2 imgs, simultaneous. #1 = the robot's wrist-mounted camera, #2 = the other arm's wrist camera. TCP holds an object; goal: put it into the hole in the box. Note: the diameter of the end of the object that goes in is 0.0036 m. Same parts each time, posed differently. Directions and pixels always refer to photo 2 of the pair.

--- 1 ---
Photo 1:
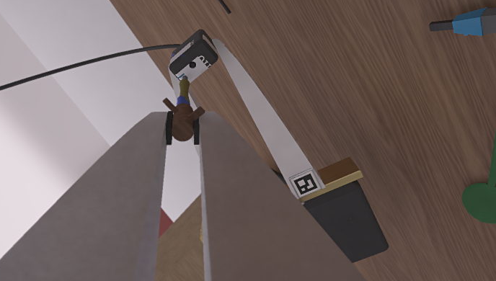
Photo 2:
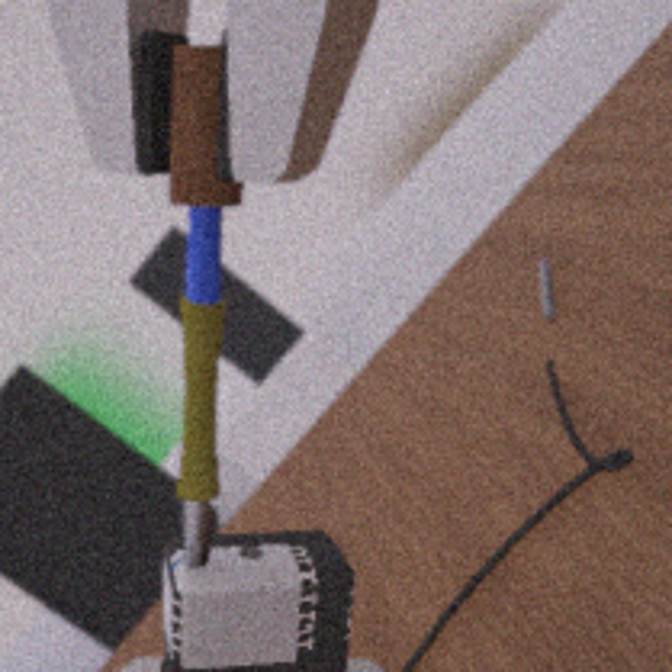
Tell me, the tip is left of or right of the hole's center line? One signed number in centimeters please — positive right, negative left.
-0.81

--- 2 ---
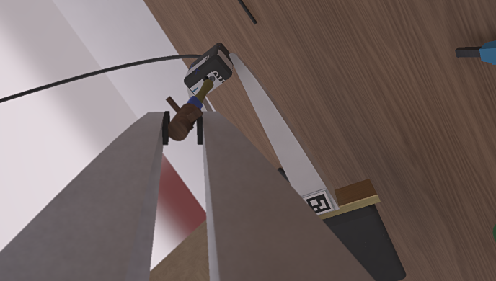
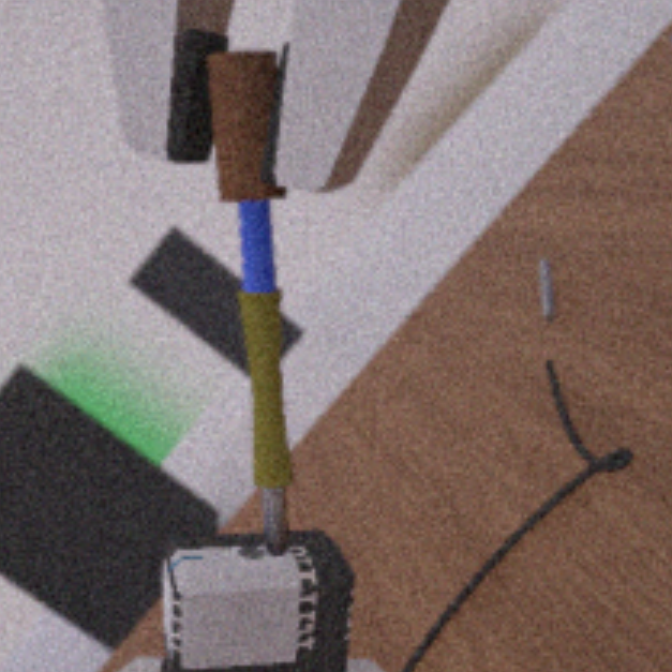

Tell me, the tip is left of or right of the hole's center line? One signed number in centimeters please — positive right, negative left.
0.38

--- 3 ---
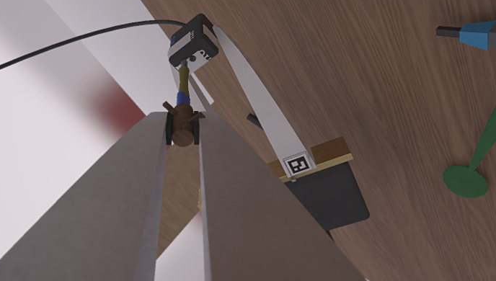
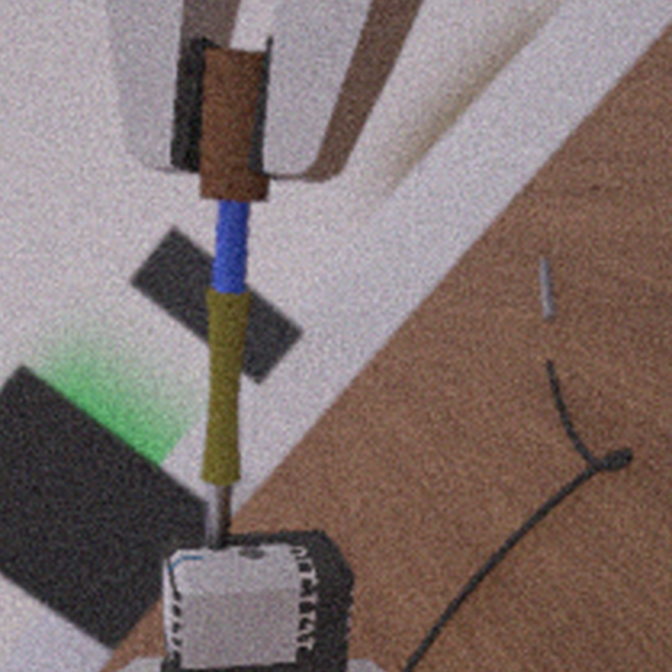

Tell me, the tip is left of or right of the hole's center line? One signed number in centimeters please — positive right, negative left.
-0.52

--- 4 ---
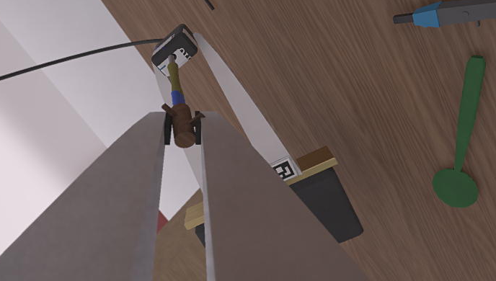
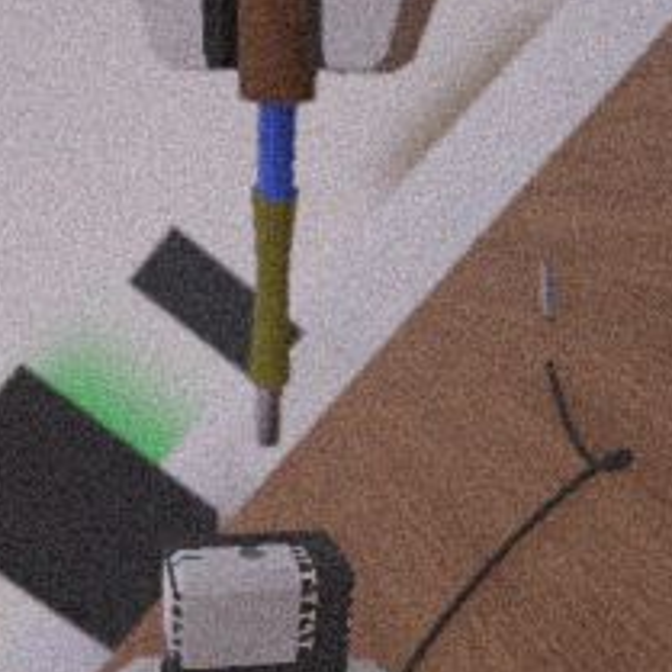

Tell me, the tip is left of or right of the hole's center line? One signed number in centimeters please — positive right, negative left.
0.16
